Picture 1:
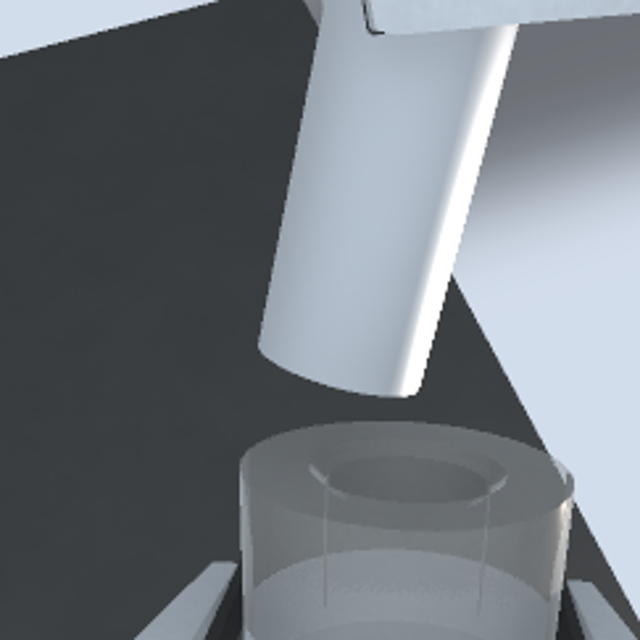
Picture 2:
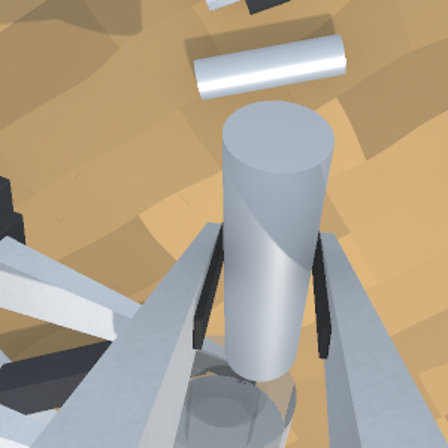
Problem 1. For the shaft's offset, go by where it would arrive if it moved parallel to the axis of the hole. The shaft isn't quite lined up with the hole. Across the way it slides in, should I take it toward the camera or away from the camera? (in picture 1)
toward

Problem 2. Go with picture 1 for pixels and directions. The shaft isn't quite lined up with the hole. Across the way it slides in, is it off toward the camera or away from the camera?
away

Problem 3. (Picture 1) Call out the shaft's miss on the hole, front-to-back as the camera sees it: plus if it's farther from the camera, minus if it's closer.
+5.0 mm

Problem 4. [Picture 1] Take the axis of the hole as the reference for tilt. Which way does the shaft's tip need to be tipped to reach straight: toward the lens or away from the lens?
Toward the lens, by 1.8°.

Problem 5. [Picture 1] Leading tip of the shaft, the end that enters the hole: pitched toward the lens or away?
Away

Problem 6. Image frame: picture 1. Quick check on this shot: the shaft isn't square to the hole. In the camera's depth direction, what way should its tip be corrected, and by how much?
Toward the camera, 1.8°

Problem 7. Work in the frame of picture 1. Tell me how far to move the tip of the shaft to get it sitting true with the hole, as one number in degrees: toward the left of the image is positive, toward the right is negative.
-12.0°

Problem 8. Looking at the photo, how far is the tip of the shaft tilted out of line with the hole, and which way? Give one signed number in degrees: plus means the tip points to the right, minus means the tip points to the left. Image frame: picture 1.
-12.0°

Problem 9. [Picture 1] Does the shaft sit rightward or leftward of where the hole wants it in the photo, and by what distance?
Leftward, 6.8 mm

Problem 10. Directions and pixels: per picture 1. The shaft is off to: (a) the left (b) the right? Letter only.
a

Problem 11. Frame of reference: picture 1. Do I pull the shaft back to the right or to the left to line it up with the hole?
right
